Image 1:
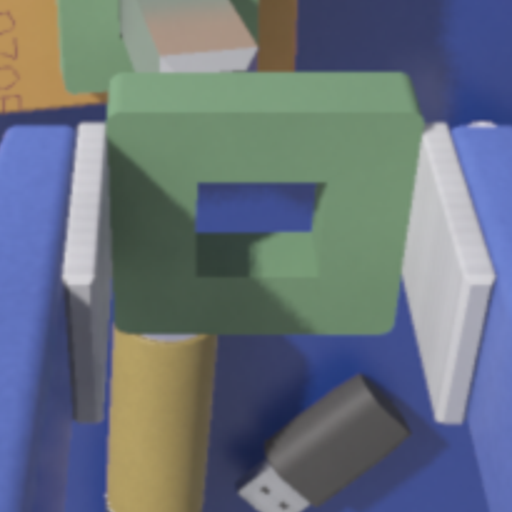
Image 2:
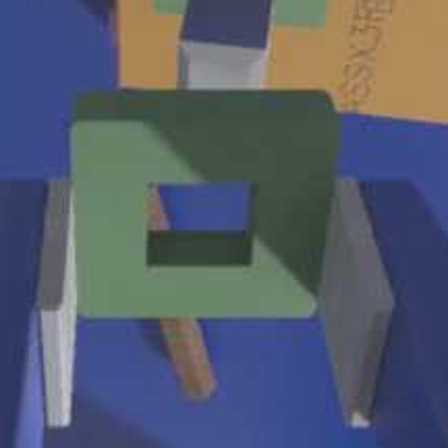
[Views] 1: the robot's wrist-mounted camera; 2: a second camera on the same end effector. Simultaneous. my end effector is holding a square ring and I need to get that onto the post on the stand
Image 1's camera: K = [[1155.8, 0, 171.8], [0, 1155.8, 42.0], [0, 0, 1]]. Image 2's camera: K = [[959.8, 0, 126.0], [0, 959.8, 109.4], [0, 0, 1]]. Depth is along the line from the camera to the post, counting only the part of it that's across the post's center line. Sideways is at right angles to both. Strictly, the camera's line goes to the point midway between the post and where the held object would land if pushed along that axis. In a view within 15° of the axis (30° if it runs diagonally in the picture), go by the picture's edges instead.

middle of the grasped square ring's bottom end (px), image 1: (255, 187)
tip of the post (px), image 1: (212, 103)
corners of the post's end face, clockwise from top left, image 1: (178, 75), (246, 69), (245, 130), (179, 136)
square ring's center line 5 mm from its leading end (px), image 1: (258, 222)
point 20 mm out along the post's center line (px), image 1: (258, 199)
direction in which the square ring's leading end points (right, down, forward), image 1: [0.00, -0.55, 0.83]
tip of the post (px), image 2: (218, 87)
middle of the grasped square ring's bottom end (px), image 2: (197, 190)
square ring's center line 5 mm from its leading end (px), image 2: (200, 219)
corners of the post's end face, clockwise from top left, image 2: (189, 61), (250, 67), (245, 113), (187, 106)
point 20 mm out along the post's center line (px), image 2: (196, 205)
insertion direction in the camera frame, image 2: [0.19, -0.67, 0.72]
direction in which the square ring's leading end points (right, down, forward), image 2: [0.00, -0.55, 0.83]
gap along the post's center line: 17.8 mm
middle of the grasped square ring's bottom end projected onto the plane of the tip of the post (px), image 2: (216, 87)
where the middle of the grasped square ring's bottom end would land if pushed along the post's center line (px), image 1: (214, 102)

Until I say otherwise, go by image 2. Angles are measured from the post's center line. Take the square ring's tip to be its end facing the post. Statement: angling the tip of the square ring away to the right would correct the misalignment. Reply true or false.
true

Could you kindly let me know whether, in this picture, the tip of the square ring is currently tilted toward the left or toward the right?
The tip is tilted toward the left.

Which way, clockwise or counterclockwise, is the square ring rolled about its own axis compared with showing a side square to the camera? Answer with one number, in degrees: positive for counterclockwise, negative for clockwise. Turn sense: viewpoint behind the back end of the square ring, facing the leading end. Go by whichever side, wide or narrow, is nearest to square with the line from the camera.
-7

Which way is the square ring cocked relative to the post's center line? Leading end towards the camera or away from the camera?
away

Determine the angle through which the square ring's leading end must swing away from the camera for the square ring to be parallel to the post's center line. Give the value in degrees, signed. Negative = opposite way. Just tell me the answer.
-10
